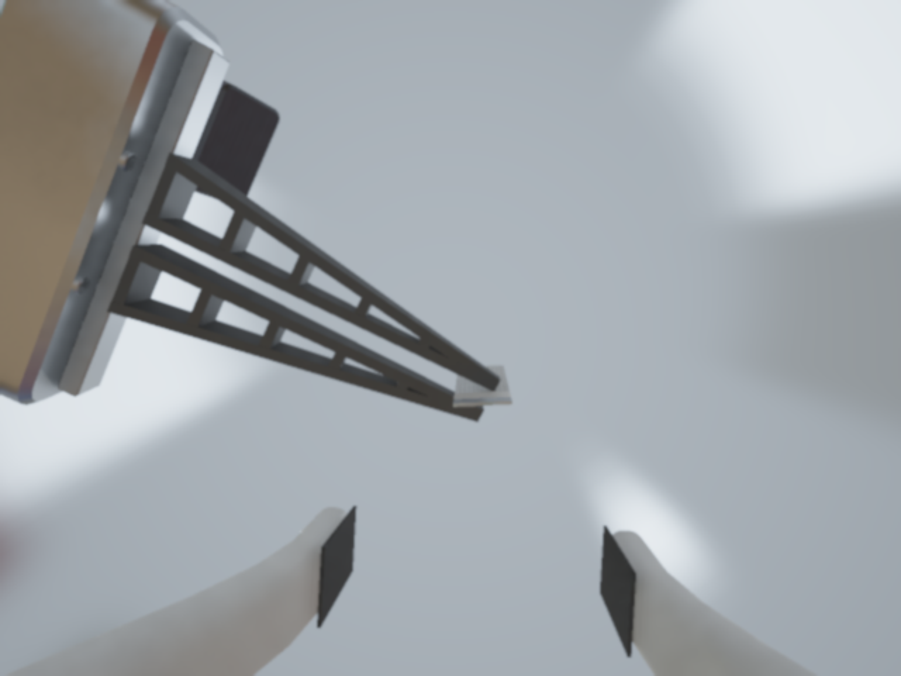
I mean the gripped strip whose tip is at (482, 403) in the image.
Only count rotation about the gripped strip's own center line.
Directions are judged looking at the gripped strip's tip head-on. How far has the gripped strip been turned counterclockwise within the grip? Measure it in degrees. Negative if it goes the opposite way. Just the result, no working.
+30

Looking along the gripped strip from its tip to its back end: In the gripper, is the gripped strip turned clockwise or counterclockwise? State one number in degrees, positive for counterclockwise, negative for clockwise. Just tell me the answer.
+30

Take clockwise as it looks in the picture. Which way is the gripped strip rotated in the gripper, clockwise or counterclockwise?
Counterclockwise

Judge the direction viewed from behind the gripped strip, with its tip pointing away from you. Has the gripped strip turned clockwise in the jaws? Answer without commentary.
Yes
